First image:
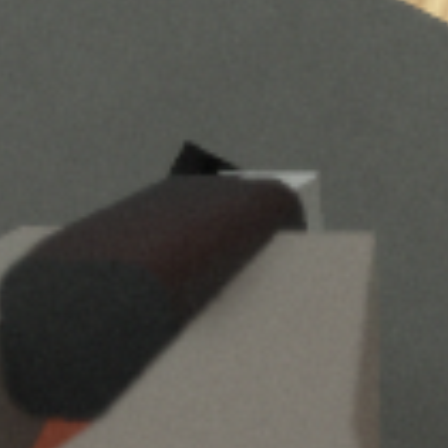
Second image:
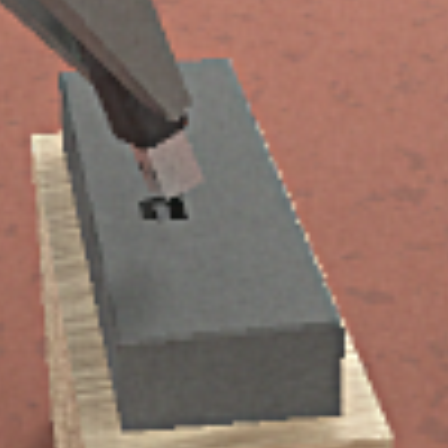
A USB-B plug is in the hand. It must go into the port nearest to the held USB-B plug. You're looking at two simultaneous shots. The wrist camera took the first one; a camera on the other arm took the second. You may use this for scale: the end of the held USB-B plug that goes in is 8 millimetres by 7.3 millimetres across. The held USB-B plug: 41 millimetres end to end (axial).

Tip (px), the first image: x=273, y=218
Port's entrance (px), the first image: x=208, y=205
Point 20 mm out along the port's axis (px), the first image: x=164, y=181
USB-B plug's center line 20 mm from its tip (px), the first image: x=193, y=270
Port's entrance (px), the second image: x=162, y=208
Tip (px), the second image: x=174, y=185
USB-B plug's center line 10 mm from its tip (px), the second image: x=155, y=138
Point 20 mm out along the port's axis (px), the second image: x=158, y=110
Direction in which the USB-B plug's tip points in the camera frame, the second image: [0.40, 0.83, 0.38]
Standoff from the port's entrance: 8 mm
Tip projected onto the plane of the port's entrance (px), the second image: x=175, y=226
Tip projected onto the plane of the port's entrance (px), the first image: x=286, y=227
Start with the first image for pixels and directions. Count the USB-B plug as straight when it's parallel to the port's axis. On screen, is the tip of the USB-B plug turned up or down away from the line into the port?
up
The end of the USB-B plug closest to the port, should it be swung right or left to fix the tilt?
It should be swung left.
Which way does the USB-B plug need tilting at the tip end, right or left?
Left
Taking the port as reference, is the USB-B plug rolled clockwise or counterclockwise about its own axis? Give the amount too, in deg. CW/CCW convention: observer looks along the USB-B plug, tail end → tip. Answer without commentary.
Counterclockwise, 27°
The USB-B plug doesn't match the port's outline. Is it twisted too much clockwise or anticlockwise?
anticlockwise
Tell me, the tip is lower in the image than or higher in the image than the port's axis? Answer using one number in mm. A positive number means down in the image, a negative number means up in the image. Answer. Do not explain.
2
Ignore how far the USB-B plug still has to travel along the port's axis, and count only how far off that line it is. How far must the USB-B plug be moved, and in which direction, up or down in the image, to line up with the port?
2 mm up
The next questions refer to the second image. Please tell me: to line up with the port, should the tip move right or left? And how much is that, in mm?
Left, 2 mm
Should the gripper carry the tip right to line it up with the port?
No
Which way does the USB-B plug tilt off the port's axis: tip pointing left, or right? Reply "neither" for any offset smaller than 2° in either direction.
Right
